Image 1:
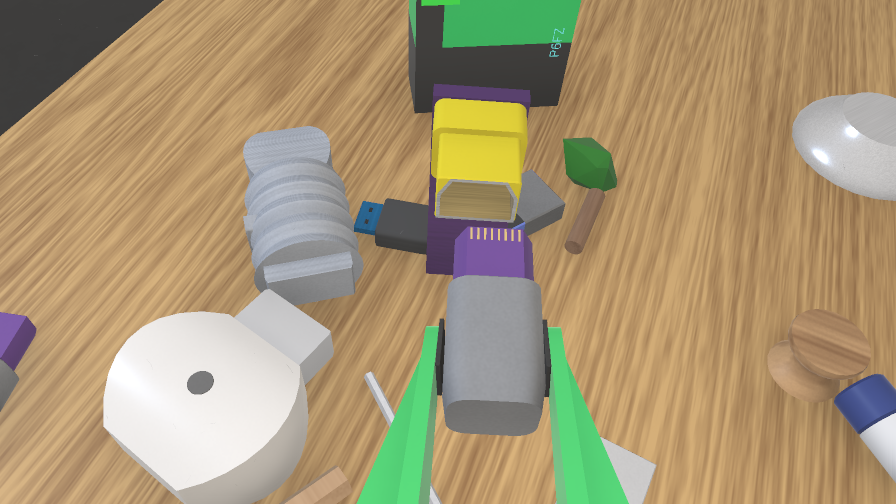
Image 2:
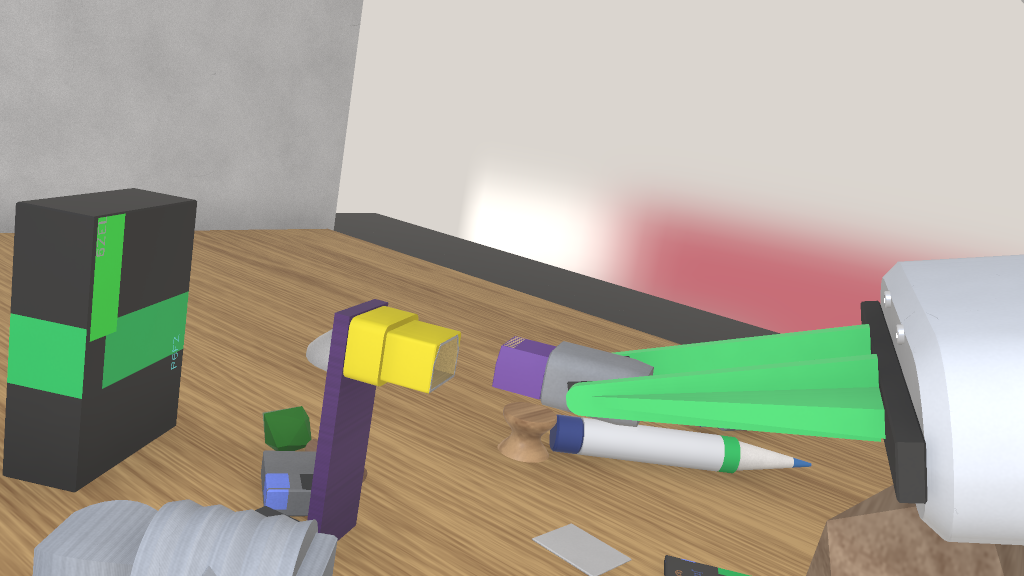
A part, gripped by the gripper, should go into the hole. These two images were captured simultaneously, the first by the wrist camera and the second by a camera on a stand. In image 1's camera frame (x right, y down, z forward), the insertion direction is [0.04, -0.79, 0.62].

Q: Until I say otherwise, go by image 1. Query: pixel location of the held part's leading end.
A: (493, 244)

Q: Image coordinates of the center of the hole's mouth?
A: (476, 201)

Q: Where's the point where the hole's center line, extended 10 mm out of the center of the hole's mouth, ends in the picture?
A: (476, 229)

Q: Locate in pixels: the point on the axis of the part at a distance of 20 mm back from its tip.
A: (493, 312)

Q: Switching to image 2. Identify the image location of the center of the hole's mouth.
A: (445, 361)

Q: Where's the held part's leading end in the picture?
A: (504, 359)

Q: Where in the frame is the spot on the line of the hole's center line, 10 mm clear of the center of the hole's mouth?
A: (474, 369)

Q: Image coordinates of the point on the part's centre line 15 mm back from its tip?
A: (549, 371)

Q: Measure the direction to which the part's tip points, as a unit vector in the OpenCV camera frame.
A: [-0.94, -0.22, 0.27]

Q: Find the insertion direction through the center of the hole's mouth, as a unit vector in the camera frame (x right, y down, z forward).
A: [-0.94, -0.22, 0.27]

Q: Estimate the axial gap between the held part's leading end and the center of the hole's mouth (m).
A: 0.0180

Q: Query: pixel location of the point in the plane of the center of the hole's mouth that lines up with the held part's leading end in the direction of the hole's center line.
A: (452, 345)

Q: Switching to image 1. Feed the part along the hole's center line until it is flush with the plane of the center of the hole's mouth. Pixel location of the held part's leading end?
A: (493, 190)

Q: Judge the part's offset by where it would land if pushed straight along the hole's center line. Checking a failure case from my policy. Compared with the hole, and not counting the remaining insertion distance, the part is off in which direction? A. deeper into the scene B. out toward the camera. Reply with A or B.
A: B

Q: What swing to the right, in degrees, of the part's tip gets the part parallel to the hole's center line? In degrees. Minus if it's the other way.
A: 0
